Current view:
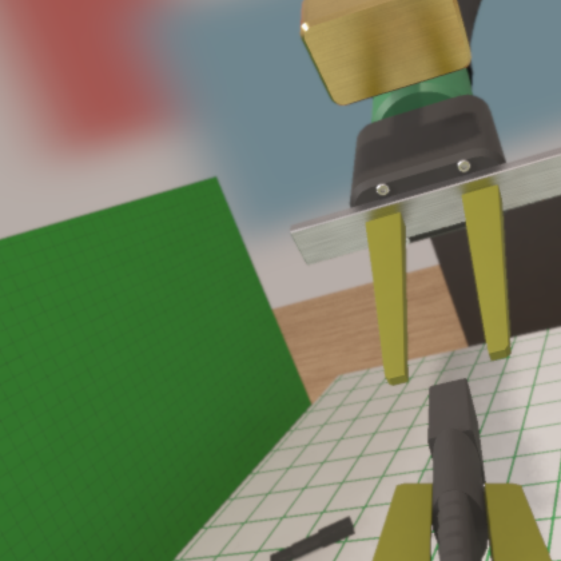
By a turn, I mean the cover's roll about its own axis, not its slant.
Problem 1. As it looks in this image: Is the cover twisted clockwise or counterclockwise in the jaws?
counterclockwise
